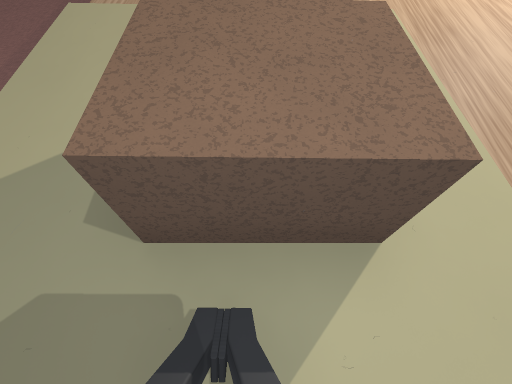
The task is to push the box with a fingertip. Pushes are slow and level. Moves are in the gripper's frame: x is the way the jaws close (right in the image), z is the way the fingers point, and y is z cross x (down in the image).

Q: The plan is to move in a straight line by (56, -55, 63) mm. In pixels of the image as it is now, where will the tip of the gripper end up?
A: (324, 168)

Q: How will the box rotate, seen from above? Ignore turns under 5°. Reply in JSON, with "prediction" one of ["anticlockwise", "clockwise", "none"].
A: {"prediction": "anticlockwise"}
